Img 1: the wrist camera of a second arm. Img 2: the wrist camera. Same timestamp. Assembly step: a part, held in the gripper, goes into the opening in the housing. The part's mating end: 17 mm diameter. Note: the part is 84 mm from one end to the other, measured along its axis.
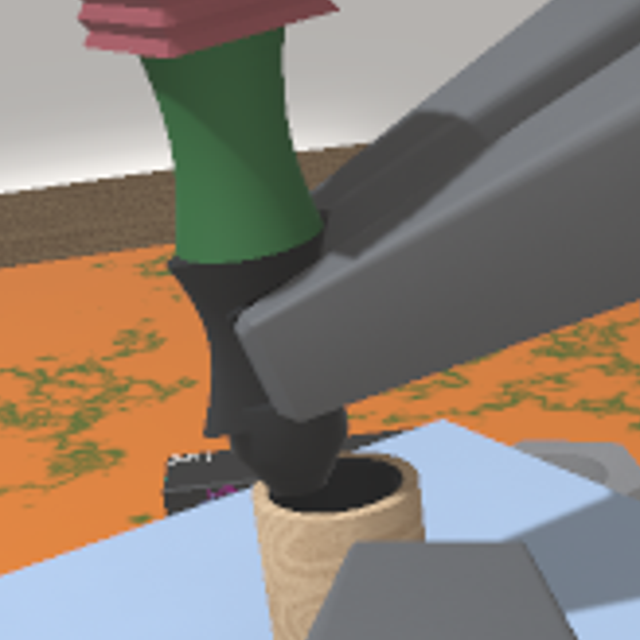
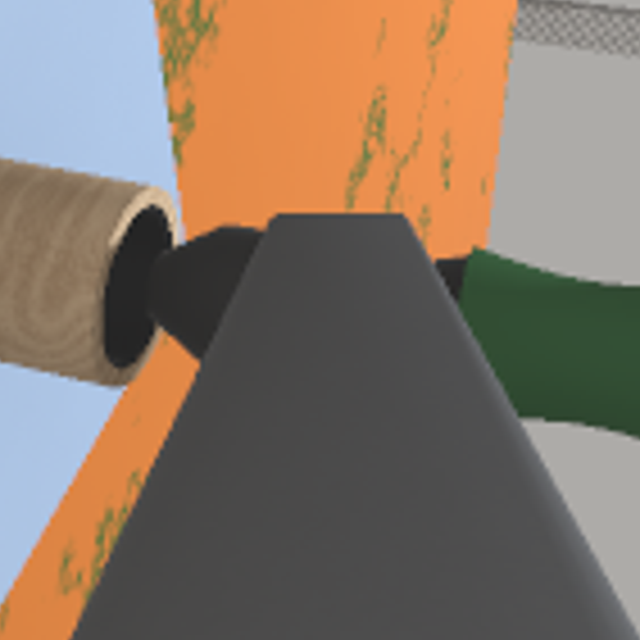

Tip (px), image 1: (299, 483)
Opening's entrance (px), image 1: (335, 484)
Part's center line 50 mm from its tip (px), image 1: (231, 147)
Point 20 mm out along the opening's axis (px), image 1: (318, 352)
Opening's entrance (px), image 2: (138, 286)
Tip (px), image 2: (158, 285)
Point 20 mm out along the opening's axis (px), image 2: (298, 320)
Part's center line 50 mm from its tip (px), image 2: (574, 350)
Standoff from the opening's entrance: 0 mm
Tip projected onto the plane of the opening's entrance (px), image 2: (155, 284)
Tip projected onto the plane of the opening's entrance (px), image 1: (299, 486)
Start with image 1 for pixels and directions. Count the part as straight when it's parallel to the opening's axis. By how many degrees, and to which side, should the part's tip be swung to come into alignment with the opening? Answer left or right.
4 degrees, left
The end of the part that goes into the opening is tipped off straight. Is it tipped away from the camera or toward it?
away
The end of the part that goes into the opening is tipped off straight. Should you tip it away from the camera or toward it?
toward
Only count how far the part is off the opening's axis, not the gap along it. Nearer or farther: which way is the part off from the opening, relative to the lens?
Farther
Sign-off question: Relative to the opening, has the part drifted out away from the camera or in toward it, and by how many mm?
Out away from the camera, 1 mm
